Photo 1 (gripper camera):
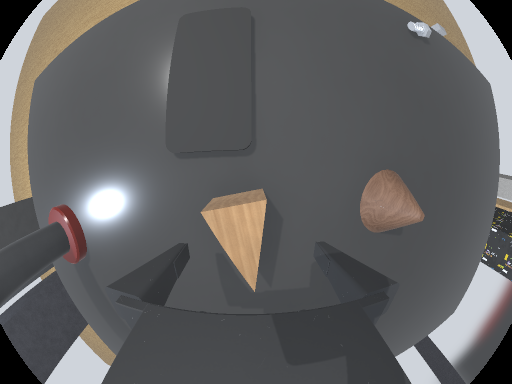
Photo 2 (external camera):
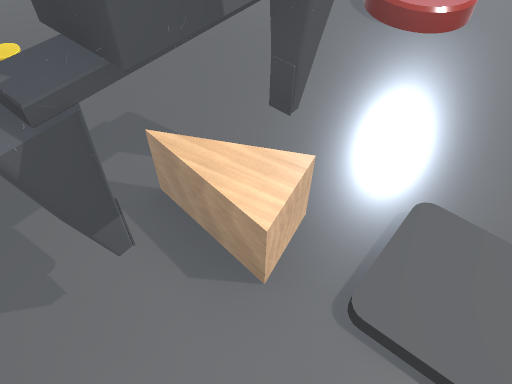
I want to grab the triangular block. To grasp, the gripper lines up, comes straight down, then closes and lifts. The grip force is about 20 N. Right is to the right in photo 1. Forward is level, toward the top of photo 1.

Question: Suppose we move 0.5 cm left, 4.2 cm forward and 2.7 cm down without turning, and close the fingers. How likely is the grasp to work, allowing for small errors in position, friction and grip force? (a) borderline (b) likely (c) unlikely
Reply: a
